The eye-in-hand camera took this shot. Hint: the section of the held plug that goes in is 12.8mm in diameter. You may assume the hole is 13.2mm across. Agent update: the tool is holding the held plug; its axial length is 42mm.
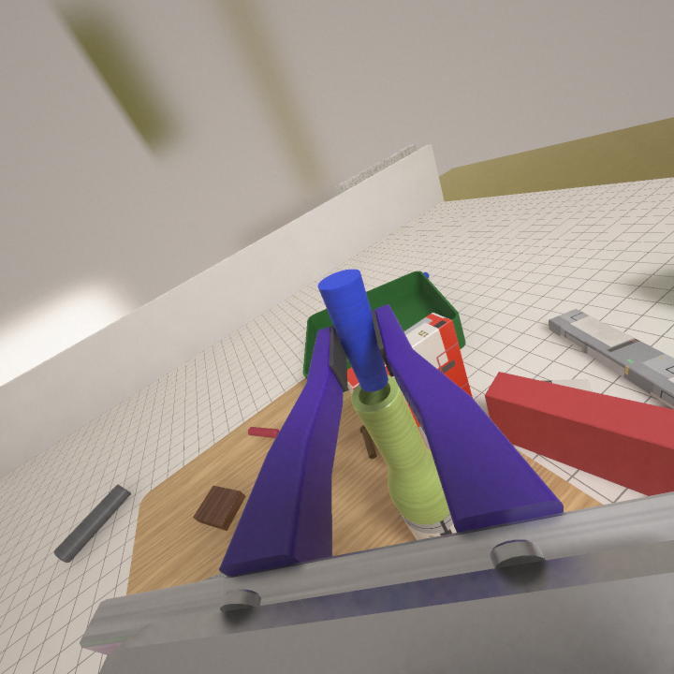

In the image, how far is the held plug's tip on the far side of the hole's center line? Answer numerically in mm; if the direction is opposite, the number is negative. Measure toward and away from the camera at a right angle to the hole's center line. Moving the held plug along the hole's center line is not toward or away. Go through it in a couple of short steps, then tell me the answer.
Tip at (374, 381), hole at (374, 391)
Gap along the axis ≈ 7.5 mm
Pushed straight in, it lands at (380, 394)
Its miss has a component of 5.3 px toward the camera
Scale that way ≈ 1.8 px/mm
Offset = 5.3 / 1.8 = 2.9 mm
Final answer: -2.9
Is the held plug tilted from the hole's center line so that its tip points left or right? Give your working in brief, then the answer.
Tip at (374, 381)
30 mm back along its center line: (350, 312)
If it were straight, that would be at (341, 316)
The difference has a component of 9.3 px right
At about 3.13 px/mm, that's 9.3 / 3.13 = 3.0 mm
Its upper end leans asin(3.0 / 30) = 6° that way, so its tip points left
Final answer: left
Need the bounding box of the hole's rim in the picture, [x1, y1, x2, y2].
[358, 379, 390, 405]
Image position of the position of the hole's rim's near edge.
(379, 402)
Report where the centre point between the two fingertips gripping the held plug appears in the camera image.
(357, 330)
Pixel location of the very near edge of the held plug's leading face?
(378, 390)
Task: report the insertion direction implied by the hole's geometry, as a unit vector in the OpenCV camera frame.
[0.41, 0.77, 0.49]
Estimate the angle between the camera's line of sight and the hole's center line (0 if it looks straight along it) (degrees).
48°
